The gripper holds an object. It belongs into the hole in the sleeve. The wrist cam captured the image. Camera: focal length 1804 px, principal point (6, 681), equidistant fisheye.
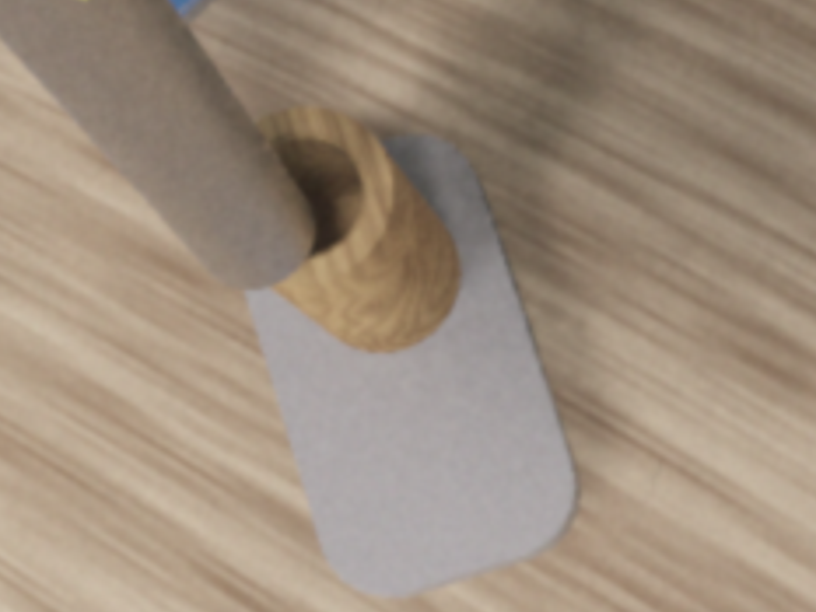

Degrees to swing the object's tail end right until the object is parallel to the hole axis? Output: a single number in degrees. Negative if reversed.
-1

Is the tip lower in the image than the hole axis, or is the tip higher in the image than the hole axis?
Lower

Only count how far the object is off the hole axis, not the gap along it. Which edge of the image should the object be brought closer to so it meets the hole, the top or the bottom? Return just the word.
top

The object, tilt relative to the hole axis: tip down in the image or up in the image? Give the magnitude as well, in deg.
Down, 7 degrees

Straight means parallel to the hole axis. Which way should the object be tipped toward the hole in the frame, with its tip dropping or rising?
rising

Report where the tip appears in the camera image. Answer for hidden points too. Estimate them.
(255, 233)

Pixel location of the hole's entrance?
(301, 194)

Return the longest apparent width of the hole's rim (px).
123 px

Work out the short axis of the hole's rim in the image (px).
114 px

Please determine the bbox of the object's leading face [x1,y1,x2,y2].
[196, 177, 314, 290]

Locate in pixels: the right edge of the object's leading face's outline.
(314, 228)

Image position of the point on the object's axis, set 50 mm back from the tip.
(101, 36)

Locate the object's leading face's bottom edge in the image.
(254, 290)

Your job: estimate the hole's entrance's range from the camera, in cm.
21.6 cm

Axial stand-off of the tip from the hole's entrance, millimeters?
4.8 mm

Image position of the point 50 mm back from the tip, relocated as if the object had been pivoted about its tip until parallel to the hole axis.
(87, 97)

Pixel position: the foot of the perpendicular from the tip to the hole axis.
(289, 183)

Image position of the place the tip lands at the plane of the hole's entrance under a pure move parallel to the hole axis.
(267, 243)
